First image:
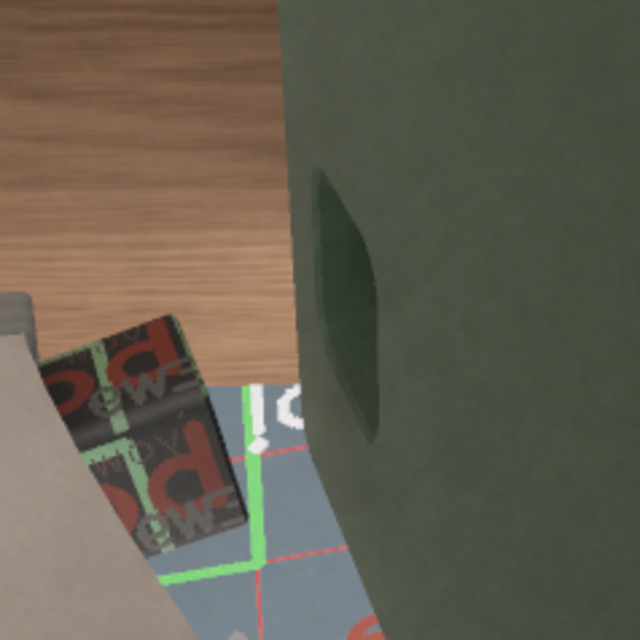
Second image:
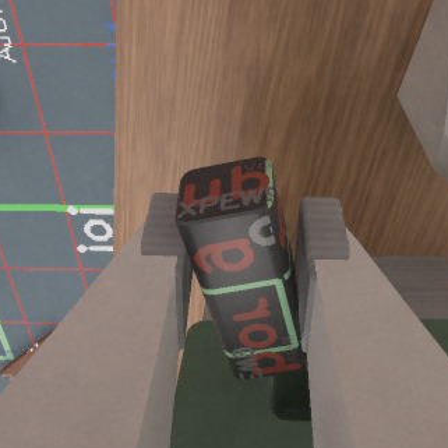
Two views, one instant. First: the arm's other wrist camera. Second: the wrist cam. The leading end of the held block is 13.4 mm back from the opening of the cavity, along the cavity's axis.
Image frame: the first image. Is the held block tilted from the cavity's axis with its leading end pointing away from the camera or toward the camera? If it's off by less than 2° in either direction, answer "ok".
toward
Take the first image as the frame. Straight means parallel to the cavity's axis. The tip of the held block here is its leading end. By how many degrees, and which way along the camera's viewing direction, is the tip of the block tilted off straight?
3° toward the camera
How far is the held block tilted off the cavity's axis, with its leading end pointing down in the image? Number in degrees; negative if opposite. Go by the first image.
-9
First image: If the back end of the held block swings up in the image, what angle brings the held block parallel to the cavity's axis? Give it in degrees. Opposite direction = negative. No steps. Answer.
+9
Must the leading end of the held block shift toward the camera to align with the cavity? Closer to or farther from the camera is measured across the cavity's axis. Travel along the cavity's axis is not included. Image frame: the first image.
yes
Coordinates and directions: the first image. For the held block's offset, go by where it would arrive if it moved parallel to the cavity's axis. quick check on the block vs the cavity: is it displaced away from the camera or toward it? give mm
away from the camera, 5.3 mm
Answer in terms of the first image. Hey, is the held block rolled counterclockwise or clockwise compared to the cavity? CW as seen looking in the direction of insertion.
counterclockwise
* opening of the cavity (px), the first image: (343, 304)
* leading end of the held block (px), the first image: (212, 415)
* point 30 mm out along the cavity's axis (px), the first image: (30, 368)
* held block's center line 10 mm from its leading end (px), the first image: (117, 449)
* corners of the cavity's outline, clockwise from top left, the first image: (310, 154), (375, 264), (376, 457), (318, 335)
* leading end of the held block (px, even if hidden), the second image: (271, 345)
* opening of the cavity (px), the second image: (314, 382)
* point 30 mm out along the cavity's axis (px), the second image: (314, 288)
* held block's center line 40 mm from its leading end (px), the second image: (228, 204)
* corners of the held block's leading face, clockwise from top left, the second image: (235, 323), (305, 312), (311, 369), (234, 380)
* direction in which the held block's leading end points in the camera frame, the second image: [0.19, 0.75, 0.63]
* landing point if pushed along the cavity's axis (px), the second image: (273, 384)
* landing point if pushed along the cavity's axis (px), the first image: (347, 388)
